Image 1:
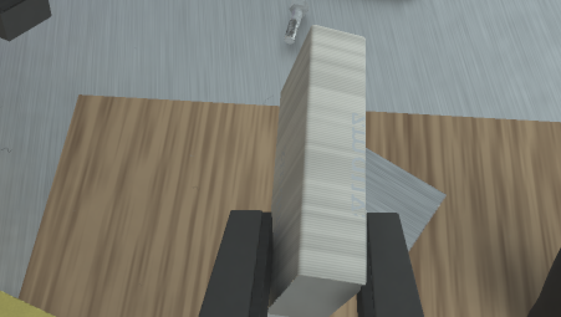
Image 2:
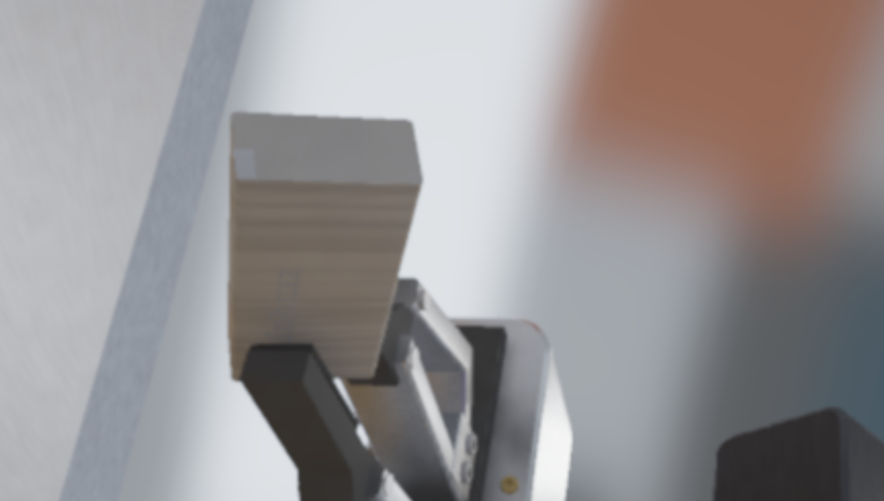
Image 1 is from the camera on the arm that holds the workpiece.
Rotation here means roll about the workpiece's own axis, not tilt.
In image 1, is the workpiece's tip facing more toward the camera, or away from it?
away
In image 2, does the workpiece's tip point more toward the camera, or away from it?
toward
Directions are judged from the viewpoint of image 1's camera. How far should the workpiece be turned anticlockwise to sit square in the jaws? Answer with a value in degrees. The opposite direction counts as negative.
+17.7
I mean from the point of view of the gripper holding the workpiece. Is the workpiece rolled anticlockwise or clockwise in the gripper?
clockwise
